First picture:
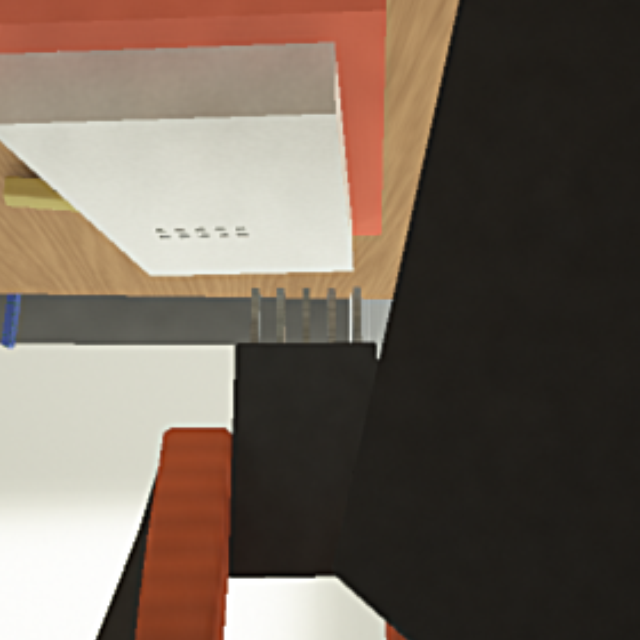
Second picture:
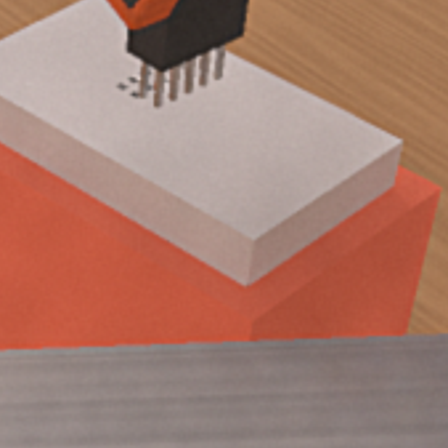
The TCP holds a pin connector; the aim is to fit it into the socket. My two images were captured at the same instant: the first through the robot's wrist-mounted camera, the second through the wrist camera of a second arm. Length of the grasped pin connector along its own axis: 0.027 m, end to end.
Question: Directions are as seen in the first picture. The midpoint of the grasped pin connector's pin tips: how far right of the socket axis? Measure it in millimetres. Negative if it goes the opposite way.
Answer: +12.0

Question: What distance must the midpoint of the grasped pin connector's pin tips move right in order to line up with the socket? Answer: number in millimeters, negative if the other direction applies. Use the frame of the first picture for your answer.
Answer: -12.0

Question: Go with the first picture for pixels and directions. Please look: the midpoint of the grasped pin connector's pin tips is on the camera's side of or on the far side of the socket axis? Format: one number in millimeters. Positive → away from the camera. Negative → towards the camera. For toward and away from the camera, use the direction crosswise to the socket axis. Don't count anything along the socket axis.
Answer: -17.9

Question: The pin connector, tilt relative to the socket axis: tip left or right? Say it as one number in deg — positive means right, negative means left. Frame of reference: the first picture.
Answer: -0.1

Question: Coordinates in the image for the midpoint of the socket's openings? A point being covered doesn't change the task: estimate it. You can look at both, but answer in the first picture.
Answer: (201, 232)

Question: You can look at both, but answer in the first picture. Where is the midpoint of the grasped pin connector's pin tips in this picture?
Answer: (306, 291)

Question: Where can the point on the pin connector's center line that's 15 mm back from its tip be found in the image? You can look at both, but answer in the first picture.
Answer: (306, 443)

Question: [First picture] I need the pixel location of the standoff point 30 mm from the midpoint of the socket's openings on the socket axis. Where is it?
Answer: (190, 480)

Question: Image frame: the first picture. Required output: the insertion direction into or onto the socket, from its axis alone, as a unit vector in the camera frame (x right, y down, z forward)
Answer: [-0.01, -0.95, 0.31]

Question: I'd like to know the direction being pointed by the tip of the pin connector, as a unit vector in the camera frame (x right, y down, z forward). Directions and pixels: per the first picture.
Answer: [-0.02, -0.95, 0.31]

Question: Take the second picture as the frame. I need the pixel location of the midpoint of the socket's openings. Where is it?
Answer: (154, 76)

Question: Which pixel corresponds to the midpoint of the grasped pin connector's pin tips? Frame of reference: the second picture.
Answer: (180, 87)

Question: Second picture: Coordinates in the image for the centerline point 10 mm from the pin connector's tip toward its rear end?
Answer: (188, 13)

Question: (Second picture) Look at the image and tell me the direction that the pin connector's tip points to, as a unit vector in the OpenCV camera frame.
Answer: [-0.05, 0.76, 0.65]

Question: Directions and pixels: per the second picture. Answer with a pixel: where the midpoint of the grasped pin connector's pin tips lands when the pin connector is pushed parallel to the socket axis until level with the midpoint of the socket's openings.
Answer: (171, 168)

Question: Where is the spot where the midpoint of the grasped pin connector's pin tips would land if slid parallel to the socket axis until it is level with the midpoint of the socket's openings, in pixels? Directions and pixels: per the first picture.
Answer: (306, 184)

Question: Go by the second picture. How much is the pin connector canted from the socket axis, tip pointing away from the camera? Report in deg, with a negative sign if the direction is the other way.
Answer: 0.0

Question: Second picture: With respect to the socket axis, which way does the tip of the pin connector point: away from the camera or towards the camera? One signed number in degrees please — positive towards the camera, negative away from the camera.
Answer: 0.0

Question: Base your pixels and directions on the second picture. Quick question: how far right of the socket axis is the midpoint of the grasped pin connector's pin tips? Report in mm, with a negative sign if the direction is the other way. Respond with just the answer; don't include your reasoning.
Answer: +3.5
